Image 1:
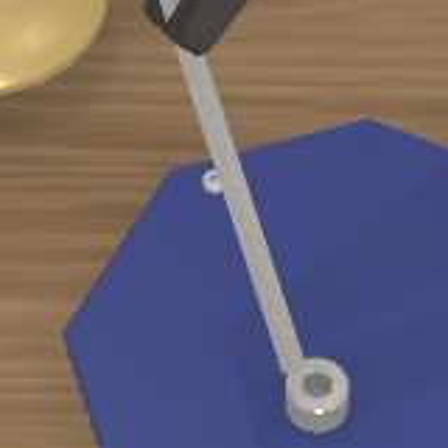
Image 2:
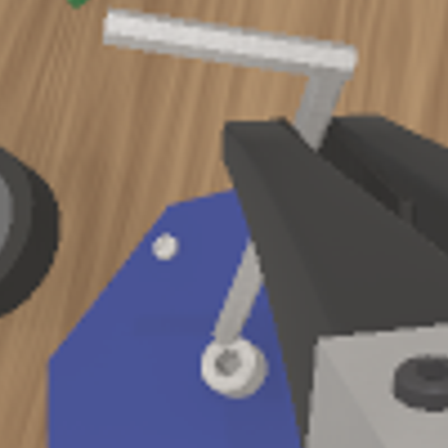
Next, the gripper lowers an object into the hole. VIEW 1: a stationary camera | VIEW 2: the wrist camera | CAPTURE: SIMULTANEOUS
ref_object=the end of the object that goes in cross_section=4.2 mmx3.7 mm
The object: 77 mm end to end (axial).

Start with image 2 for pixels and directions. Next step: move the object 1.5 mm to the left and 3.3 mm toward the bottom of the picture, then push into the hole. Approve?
No. Tilt the object's back end 31° to the left and 7° toward the bottom of the picture, pivoting on its leading end. Twist it 13° clockwise, as seen from its back end. Then make that move, and slide it straight in.
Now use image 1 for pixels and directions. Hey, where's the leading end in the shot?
(293, 367)
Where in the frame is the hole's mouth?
(317, 383)
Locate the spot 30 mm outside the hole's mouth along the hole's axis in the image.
(321, 270)
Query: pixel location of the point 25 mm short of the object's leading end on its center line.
(246, 223)
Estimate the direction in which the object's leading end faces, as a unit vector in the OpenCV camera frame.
[0.30, 0.92, 0.24]
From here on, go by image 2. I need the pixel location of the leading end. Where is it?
(225, 336)
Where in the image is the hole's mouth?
(227, 362)
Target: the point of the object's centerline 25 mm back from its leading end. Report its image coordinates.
(254, 267)
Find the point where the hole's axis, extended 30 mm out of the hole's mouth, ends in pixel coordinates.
(153, 319)
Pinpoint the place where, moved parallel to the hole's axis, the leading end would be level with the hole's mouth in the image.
(233, 342)
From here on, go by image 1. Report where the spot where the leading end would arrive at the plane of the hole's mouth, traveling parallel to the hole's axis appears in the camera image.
(293, 381)
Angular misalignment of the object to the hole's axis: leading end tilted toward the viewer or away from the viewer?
toward
